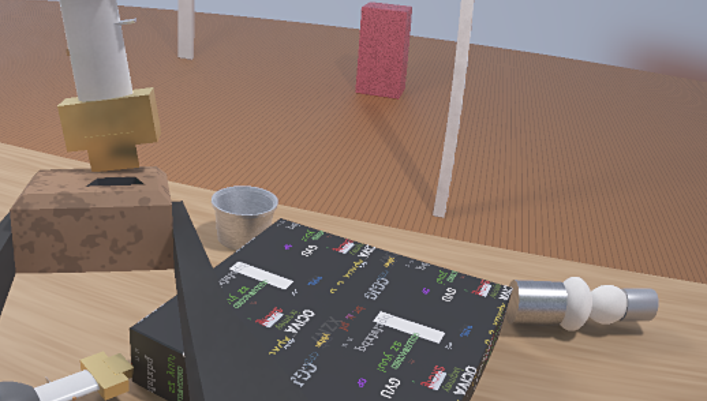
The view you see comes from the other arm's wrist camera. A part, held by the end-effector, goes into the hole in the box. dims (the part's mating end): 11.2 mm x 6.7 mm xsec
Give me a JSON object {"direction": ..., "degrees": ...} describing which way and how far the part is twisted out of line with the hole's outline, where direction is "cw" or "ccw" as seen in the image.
{"direction": "cw", "degrees": 11}
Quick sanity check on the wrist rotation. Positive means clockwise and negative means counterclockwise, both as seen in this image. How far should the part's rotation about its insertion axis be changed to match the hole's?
-11°
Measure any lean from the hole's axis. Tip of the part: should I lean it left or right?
Left.
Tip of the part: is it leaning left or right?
Right.
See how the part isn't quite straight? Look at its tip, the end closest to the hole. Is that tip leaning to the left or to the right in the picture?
Right
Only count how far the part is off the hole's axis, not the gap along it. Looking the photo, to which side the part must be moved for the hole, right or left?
Left
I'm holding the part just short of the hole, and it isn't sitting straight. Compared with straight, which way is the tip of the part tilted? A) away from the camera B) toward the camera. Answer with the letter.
A
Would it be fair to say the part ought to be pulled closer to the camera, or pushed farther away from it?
pulled
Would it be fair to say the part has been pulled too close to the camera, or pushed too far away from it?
pushed
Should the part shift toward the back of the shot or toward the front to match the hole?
Toward the front
